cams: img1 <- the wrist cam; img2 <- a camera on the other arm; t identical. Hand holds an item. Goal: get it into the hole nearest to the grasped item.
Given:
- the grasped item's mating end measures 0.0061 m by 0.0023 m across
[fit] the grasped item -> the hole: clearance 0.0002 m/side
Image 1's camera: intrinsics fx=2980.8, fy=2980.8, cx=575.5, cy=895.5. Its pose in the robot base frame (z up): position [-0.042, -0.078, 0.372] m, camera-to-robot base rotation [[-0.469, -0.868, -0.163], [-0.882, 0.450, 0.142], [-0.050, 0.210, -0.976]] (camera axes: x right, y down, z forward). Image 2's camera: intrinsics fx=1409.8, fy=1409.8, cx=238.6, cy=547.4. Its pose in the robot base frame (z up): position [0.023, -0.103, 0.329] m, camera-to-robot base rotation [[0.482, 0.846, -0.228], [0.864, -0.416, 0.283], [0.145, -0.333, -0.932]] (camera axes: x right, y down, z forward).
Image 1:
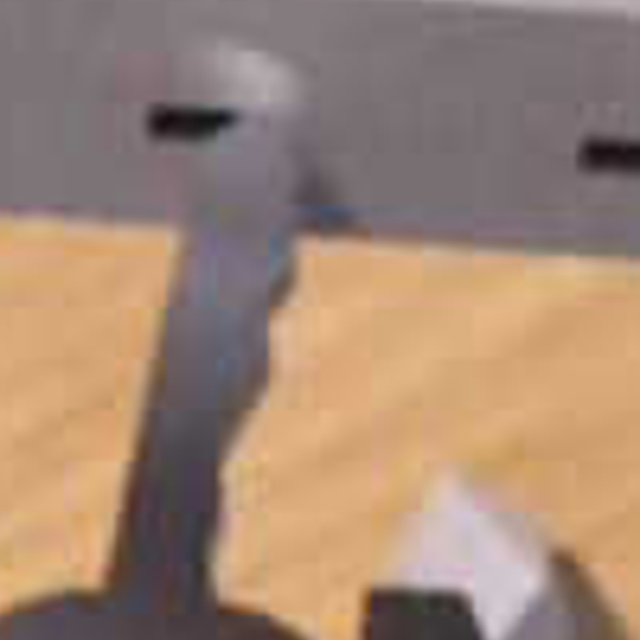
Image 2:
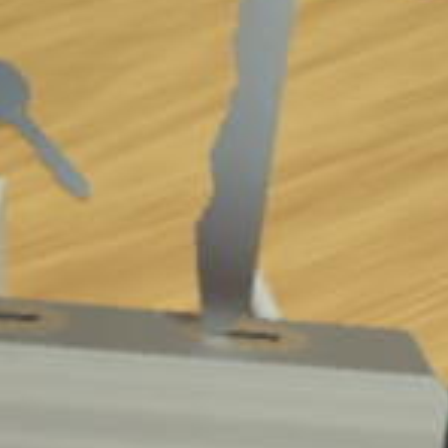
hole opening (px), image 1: (210, 126)
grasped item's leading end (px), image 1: (266, 130)
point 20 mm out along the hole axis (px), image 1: (171, 431)
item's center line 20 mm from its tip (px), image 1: (206, 422)
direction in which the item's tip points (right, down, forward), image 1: [0.09, -0.84, 0.53]
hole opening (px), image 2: (244, 335)
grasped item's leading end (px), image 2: (213, 330)
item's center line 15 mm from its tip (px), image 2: (236, 168)
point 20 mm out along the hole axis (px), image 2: (264, 113)
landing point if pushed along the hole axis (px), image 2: (213, 333)
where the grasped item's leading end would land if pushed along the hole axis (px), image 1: (266, 126)
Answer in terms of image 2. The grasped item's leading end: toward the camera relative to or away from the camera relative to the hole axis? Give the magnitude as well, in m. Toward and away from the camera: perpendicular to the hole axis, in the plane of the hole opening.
0.0003 m toward
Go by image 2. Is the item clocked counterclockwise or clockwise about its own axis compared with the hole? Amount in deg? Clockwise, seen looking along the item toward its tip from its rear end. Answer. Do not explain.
0 degrees
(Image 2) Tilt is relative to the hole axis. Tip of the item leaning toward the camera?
No
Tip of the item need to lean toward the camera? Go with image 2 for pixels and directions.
Yes
